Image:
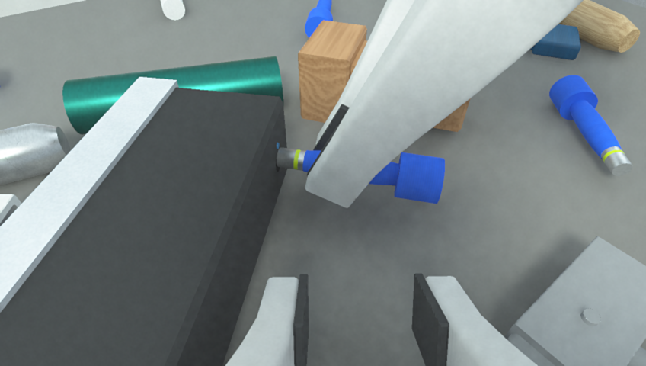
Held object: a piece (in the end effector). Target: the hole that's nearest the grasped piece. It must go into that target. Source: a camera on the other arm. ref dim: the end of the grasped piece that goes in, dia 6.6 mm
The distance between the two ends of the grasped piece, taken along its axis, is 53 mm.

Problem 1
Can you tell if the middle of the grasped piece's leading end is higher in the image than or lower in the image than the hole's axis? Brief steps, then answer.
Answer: Tip at [279, 157], hole at [278, 160]
Gap along the axis ≈ 0.3 mm
Pushed straight in, it lands at [278, 156]
Its miss has a component of 3.7 px up in the image
Scale that way ≈ 2.98 px/mm
Offset = 3.7 / 2.98 = 1.2 mm
=> Higher
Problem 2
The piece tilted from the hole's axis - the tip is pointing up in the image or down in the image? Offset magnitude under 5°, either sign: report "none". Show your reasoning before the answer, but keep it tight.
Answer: Tip at [279, 157]
50 mm back along its center line: [430, 179]
If it were straight, that would be at [431, 173]
The difference has a component of 6.0 px down in the image
At about 3.14 px/mm, that's 6.0 / 3.14 = 1.9 mm
Its back end leans asin(1.9 / 50) = 2° that way, so its tip points up in the image
=> none
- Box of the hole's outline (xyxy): [275, 149, 281, 171]
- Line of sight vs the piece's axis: 76°
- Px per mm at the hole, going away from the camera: 0.7
